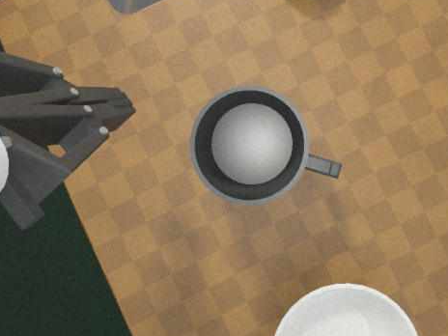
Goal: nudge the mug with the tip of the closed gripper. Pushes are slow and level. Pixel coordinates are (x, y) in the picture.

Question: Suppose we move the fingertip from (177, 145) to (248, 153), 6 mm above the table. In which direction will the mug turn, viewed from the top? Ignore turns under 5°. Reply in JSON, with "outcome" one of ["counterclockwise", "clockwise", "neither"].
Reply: {"outcome": "counterclockwise"}
